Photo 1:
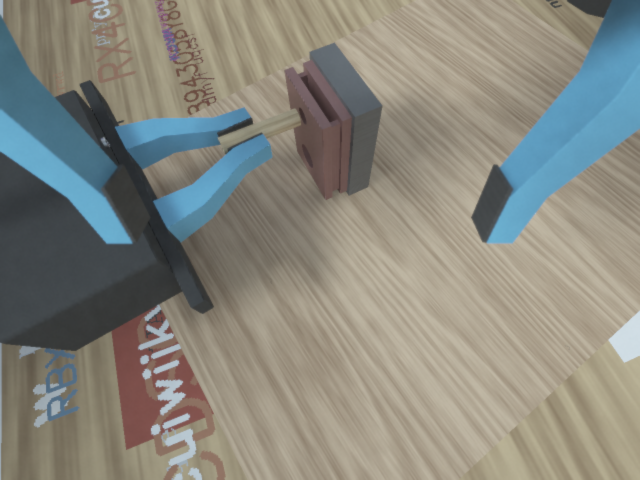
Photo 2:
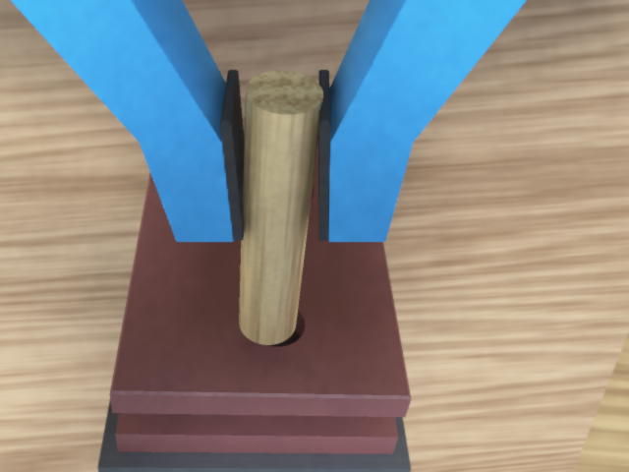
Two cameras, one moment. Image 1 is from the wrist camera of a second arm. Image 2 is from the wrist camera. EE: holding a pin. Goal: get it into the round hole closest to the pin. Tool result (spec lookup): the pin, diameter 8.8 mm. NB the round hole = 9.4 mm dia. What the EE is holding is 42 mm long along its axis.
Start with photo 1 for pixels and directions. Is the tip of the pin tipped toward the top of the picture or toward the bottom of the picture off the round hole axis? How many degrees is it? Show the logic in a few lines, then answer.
Tip at (297, 117)
30 mm back along its center line: (243, 137)
If it were straight, that would be at (244, 138)
The difference has a component of 0.7 px toward the top of the picture
At about 2.11 px/mm, that's 0.7 / 2.11 = 0.3 mm
Its rear end leans asin(0.3 / 30) = 1° that way, so its tip points toward the bottom of the picture
Answer: 1° down
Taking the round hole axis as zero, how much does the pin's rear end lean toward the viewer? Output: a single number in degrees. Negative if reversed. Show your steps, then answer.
If it were straight, the pin would be seen about 77° from end-on
It's seen about 75° from end-on
Its rear end leans 77 - 75 = 2° toward the viewer, so its tip points away from the viewer
Answer: 2
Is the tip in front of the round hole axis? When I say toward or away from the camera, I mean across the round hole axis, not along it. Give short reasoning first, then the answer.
Photo 1: tip at (297, 117), round hole at (302, 116)
Photo 2: tip at (267, 321), round hole at (276, 323)
Let g be the gap along the axis, d the offset away from photo 1's camera, and s the offset downward in photo 1
s ≈ -0.6 mm
In photo 1 it looks 2.8 mm out along the axis: 0.97 g + 0.24 d = 2.8
In photo 2 it looks -1.3 mm across the axis (right is positive): 0.6 d - 0.8 s = -1.3
Solving: g = 3.6 mm, d = -3.0 mm
Answer: yes
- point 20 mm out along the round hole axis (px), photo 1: (268, 130)
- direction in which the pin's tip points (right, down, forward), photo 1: [0.89, -0.42, 0.19]
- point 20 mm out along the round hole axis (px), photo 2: (285, 232)
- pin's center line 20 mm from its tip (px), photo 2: (274, 229)
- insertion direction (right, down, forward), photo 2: [-0.11, 0.73, 0.68]
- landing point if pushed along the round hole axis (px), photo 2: (266, 336)
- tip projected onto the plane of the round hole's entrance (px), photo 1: (303, 114)
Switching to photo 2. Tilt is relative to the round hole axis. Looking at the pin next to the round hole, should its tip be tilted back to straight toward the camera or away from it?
Its tip should be tilted back toward the camera.
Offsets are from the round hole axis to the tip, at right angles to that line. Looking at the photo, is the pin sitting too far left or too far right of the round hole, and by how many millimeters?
Too far left, 1.3 mm
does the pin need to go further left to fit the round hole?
no
